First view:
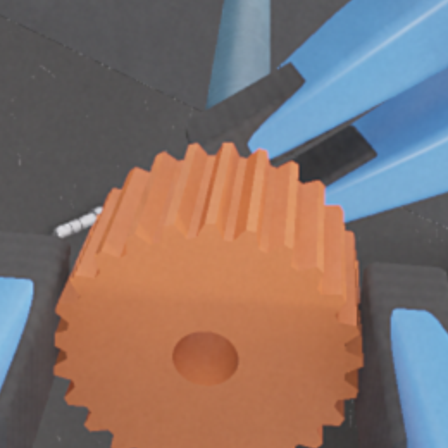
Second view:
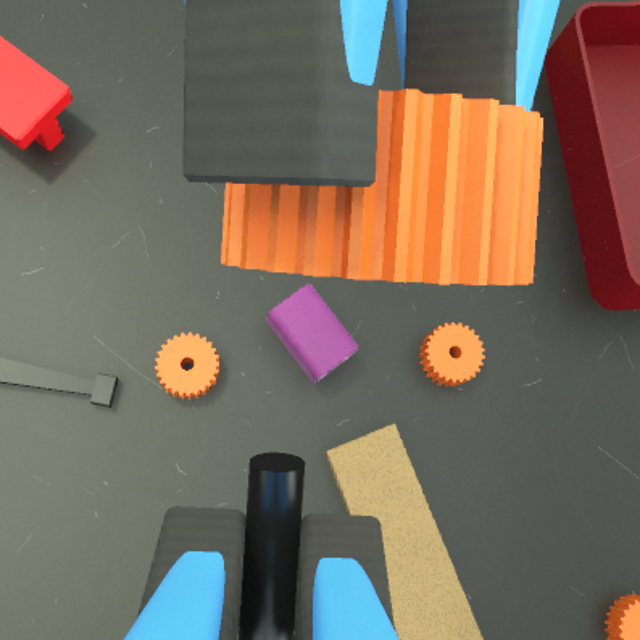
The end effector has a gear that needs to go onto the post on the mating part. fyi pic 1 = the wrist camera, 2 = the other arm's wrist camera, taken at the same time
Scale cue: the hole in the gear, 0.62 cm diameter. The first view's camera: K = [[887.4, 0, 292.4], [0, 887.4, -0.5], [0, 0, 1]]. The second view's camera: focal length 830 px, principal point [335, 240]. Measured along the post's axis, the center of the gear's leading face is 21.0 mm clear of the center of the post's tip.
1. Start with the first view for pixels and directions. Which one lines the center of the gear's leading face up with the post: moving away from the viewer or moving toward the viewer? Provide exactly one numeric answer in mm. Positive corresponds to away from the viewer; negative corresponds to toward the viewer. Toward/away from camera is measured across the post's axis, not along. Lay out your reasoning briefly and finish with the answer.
The first view: leading end at [223, 262], post at [227, 235]
The second view: leading end at [375, 271], post at [277, 462]
Let g be the gap along the axis, d the offset away from the first view's camera, and s the offset to the right in the first view
s ≈ -0.2 mm
In the first view it looks 2.9 mm out along the axis: 0.52 g + 0.85 d = 2.9
In the second view it looks 18.0 mm out along the axis: 0.94 g + 0.19 d - 0.29 s = 18.0
Solving: g = 21.0 mm, d = -9.4 mm
So: 9.4
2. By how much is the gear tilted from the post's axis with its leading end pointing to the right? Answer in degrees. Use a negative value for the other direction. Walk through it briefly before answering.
Leading end at [223, 262]
10 mm back along its center line: [212, 323]
If it were straight, that would be at [218, 319]
The difference has a component of 5.9 px to the left
At about 10.13 px/mm, that's 5.9 / 10.13 = 0.6 mm
Its back end leans asin(0.6 / 10) = 3° that way, so its leading end points to the right
So: 3
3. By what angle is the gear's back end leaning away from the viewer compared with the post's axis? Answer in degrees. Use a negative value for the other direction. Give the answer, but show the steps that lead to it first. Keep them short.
If it were straight, the gear would be seen about 33° from end-on
It's seen about 36° from end-on
Its back end leans 36 - 33 = 3° away from the viewer, so its leading end points toward the viewer
So: 3
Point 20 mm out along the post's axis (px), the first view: [219, 330]
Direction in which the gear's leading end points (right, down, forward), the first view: [0.04, -0.32, 0.95]
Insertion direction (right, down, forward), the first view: [-0.02, -0.29, 0.96]
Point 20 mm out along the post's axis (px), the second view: [290, 270]
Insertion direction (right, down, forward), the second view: [-0.07, 0.99, 0.09]
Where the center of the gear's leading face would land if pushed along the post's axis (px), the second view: [359, 484]
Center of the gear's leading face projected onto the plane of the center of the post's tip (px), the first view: [231, 171]
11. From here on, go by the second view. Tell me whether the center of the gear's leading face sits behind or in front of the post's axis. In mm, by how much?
4.6 mm in front
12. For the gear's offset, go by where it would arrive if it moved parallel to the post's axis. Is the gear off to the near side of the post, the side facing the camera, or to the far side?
near
